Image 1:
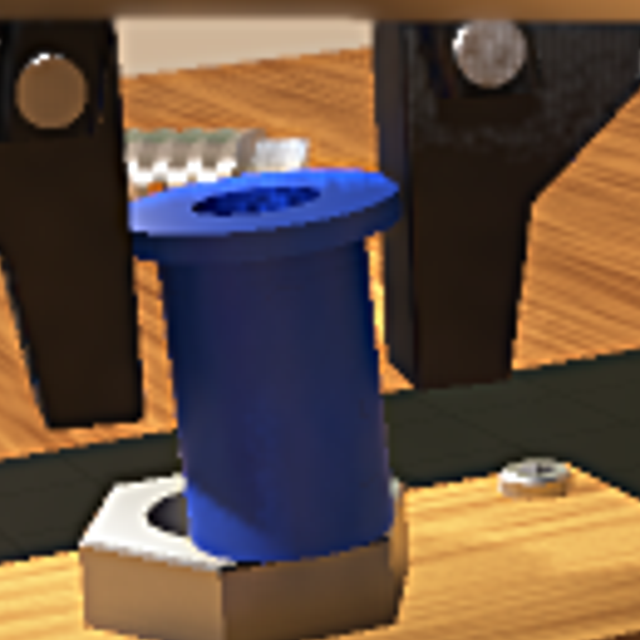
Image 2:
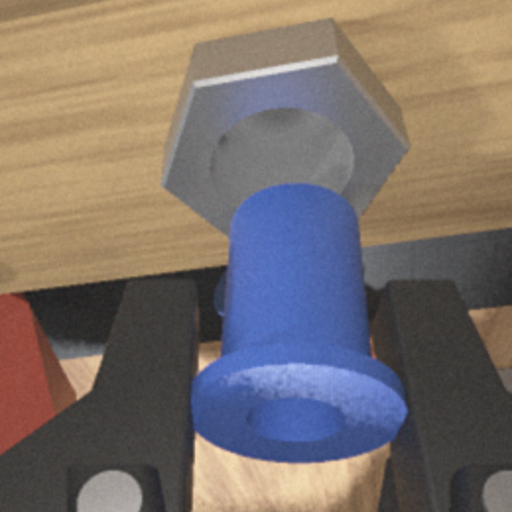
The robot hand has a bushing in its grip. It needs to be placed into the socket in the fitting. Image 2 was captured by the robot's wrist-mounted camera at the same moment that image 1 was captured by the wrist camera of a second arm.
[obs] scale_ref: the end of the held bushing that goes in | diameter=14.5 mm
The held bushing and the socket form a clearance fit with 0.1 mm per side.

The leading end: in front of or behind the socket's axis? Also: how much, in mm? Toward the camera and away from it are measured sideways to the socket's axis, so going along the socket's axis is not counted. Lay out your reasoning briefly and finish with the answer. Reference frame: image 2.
Image 2: leading end at [294, 231], socket at [281, 169]
Image 1: leading end at [292, 527], socket at [245, 509]
Let g be the gap along the axis, d the offset away from image 2's camera, and s the offset to the right in image 2
s ≈ 0.9 mm
In image 2 it looks 7.0 mm out along the axis: 0.65 g + 0.76 d - 0.01 s = 7.0
In image 1 it looks -1.5 mm out along the axis: 0.95 g - 0.29 d + 0.09 s = -1.5
Solving: g = 0.9 mm, d = 8.4 mm
Answer: Behind, 8.4 mm
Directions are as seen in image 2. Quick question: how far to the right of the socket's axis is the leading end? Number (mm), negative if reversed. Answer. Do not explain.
0.9
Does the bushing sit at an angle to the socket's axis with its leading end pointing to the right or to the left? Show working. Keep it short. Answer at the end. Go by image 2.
Leading end at [294, 231]
20 mm back along its center line: [295, 386]
If it were straight, that would be at [306, 387]
The difference has a component of 10.8 px to the left
At about 10.76 px/mm, that's 10.8 / 10.76 = 1.0 mm
Its back end leans asin(1.0 / 20) = 3° that way, so its leading end points to the right
Answer: Right
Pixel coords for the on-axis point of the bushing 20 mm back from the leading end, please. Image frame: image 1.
[261, 251]
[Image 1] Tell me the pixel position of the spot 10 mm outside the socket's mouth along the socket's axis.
[236, 378]
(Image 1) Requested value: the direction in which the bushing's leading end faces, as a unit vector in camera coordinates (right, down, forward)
[0.13, 0.95, 0.28]
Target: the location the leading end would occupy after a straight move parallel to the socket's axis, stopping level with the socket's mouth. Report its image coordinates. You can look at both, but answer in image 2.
[293, 225]
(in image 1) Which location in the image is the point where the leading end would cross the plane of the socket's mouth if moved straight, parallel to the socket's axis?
[293, 539]
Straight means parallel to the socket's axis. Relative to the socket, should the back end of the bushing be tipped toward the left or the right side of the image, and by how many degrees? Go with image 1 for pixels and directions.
Toward the right side, 3 degrees
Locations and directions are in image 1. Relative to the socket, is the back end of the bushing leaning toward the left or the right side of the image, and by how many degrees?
Toward the left side, 3 degrees
